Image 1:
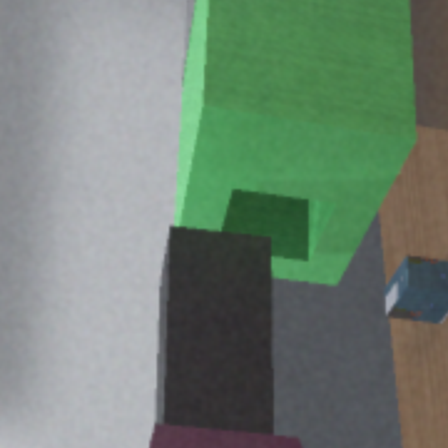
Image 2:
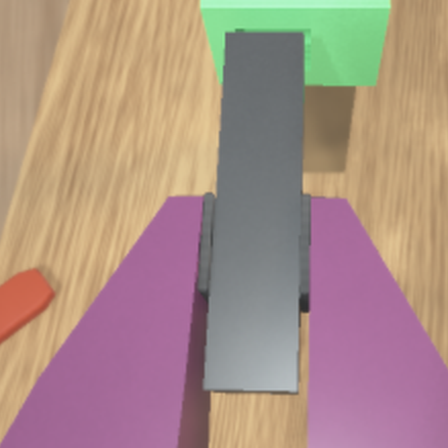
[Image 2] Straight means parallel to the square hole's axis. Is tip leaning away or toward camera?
toward

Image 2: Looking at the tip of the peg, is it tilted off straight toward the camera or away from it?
Toward

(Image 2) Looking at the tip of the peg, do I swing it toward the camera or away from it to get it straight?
Away

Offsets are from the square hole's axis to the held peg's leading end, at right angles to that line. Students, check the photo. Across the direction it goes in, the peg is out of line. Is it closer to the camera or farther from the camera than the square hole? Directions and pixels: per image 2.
Closer

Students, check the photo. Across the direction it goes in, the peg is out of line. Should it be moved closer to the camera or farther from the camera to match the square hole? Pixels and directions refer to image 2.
Farther

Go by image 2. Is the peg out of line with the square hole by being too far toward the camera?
Yes

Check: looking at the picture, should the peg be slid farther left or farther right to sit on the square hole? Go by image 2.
Farther right

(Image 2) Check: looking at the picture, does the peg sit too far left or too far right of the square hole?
Too far left

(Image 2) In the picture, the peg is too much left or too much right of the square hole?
Too much left
